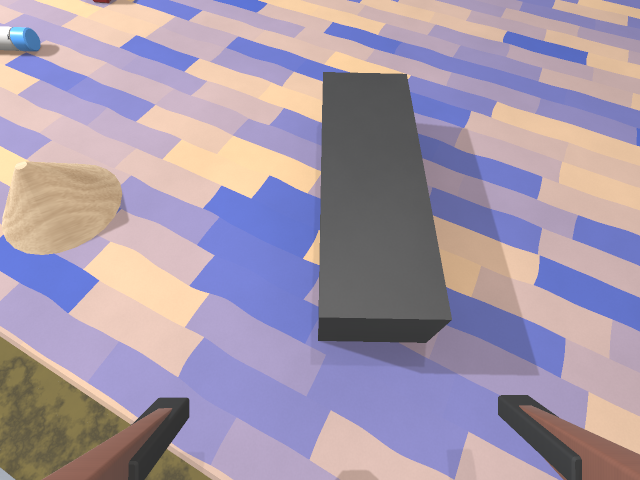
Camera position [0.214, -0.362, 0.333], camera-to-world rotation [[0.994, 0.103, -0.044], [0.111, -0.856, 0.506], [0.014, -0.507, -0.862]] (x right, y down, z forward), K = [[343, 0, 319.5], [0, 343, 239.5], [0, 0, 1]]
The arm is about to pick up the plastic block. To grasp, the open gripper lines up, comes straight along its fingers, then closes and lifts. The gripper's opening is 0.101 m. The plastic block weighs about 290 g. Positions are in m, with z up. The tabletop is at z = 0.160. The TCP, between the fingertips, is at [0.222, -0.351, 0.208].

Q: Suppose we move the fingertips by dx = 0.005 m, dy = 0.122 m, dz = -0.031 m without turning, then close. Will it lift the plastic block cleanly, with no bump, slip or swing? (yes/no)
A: yes

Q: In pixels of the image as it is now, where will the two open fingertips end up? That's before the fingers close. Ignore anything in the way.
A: [278, 182] and [450, 183]

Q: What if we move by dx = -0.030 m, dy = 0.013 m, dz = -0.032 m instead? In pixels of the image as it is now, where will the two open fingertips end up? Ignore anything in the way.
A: [155, 371] and [389, 369]

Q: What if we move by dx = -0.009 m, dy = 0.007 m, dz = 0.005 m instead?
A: [164, 378] and [473, 376]

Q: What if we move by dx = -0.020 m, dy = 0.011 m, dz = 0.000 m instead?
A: [141, 366] and [433, 364]

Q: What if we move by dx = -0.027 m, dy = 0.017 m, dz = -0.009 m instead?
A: [141, 351] and [407, 350]

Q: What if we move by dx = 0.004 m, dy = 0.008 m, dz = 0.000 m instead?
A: [207, 384] and [505, 382]

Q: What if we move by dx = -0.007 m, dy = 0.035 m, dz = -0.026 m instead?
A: [217, 323] and [443, 322]
